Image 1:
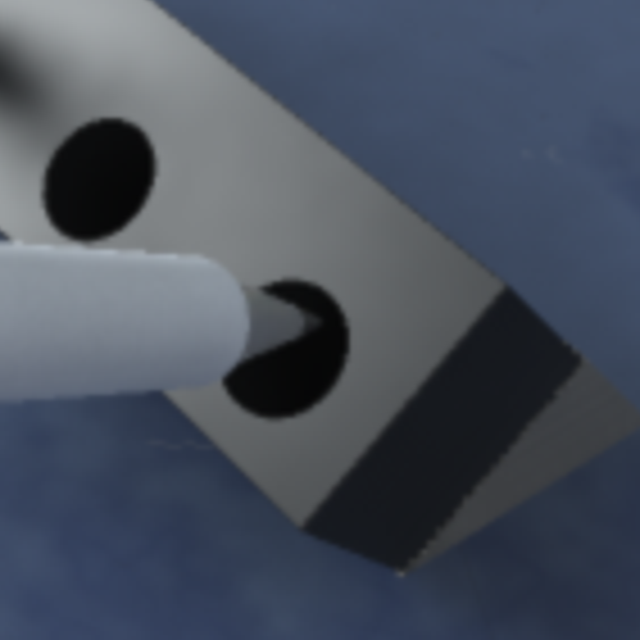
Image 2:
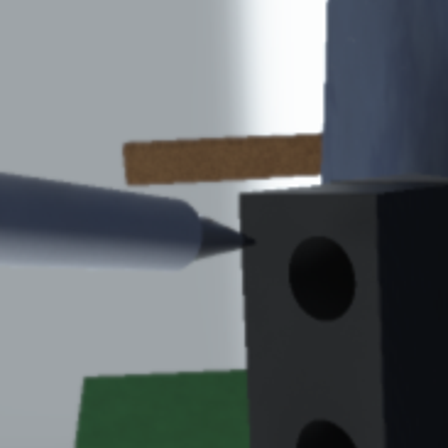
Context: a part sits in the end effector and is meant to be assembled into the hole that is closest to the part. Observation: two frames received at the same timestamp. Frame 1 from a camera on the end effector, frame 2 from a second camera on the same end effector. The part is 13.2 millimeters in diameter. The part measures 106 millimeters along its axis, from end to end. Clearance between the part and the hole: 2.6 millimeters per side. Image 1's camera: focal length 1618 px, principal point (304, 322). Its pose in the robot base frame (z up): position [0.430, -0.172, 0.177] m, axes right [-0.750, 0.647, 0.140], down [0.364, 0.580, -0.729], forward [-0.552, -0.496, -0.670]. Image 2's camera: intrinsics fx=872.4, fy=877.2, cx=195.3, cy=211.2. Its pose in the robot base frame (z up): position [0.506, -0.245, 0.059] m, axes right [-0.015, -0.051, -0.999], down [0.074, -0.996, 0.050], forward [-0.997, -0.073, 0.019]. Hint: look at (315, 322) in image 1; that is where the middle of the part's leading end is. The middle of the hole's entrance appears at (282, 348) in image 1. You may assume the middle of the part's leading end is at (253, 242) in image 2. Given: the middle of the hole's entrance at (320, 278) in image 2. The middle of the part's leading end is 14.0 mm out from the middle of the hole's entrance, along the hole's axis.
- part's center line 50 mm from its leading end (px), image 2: (96, 228)
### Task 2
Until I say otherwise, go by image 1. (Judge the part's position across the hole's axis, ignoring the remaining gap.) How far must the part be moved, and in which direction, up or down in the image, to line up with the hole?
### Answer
2.1 mm up
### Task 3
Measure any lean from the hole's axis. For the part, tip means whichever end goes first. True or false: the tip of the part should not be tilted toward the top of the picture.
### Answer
True
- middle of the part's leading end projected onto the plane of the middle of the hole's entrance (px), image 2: (297, 235)
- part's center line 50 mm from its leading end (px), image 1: (73, 322)
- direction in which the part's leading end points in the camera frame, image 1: [0.44, 0.00, 0.90]
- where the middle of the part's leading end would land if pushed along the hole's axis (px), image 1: (361, 354)
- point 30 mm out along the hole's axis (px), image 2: (220, 300)
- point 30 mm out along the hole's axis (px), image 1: (168, 276)
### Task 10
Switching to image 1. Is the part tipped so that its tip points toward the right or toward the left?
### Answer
Its tip points toward the right.
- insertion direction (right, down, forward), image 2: [0.74, -0.09, 0.67]
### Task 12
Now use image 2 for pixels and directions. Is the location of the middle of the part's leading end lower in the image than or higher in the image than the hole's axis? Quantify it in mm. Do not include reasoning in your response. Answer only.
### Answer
higher, 10.1 mm
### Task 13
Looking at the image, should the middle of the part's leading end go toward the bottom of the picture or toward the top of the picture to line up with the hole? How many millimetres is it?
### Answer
down, 10.1 mm
